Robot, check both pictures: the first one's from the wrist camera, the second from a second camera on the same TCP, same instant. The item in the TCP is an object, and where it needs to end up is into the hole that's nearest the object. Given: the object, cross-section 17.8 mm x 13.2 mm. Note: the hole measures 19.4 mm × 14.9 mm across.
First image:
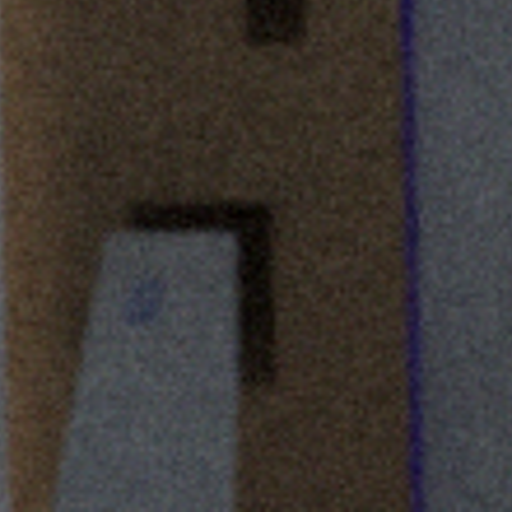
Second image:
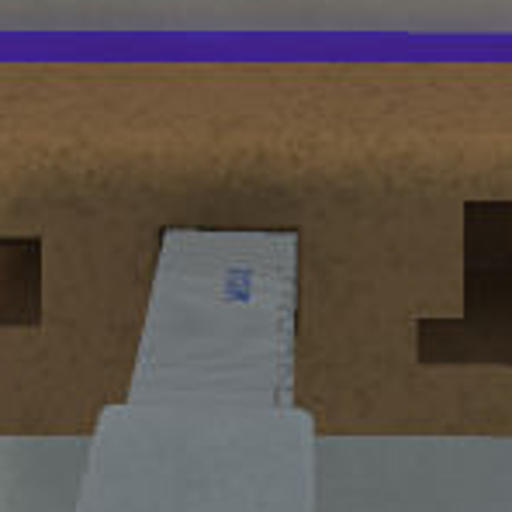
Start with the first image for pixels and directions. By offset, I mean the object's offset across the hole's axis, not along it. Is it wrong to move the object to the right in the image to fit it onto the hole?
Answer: No
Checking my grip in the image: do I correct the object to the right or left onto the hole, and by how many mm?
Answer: Right, 3.1 mm
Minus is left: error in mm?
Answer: -3.1 mm
